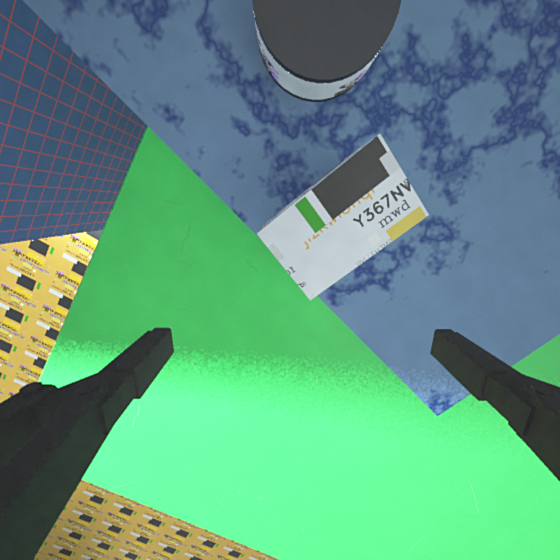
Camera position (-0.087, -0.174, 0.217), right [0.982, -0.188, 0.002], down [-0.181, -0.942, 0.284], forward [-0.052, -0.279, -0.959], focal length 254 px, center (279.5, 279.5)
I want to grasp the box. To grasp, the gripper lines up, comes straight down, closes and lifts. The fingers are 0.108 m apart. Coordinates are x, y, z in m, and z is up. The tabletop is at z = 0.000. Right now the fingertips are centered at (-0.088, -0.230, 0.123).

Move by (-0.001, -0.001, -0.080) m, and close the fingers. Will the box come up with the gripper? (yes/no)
no

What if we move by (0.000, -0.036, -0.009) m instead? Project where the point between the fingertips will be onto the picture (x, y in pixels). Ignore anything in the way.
(312, 394)

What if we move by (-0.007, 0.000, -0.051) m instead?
(283, 299)

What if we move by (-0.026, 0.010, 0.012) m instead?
(232, 346)

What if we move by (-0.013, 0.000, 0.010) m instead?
(272, 359)
